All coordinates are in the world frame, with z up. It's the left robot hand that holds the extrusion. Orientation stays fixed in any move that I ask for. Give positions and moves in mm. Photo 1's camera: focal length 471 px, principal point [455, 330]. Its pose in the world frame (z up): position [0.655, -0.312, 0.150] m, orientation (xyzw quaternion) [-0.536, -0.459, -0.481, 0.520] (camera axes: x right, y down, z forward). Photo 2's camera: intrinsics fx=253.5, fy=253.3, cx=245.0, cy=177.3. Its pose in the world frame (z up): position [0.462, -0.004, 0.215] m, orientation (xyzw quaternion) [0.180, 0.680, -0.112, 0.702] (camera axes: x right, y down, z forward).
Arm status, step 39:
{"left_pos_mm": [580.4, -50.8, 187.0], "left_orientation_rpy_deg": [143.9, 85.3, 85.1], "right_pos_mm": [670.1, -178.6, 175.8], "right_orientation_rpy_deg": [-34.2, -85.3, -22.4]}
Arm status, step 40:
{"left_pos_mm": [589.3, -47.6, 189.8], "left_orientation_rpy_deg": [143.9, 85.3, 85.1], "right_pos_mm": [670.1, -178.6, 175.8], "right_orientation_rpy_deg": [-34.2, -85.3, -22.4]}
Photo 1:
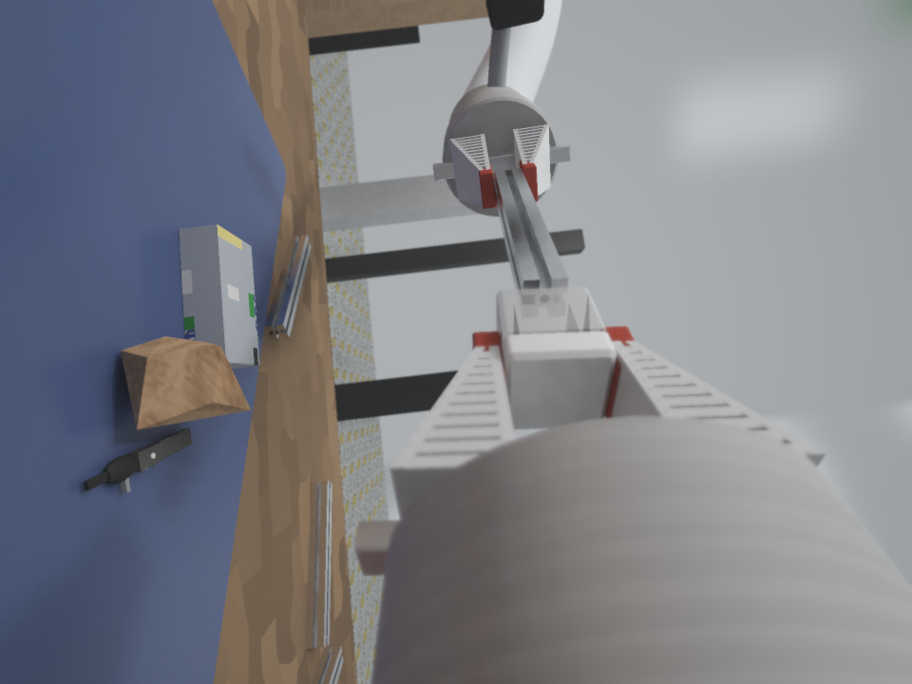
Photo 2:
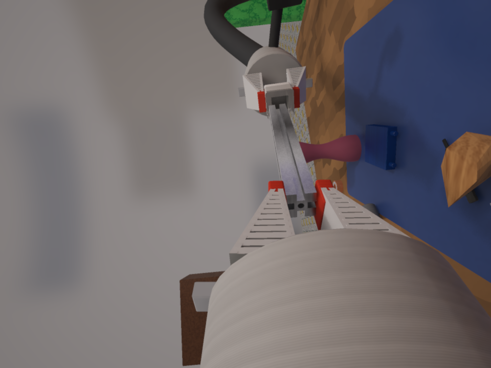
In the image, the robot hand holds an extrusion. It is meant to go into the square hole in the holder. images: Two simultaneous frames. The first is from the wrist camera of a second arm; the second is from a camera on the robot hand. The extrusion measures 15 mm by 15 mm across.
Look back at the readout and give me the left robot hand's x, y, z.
[589.3, -47.6, 189.8]

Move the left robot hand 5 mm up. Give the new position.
[589.3, -47.6, 194.8]
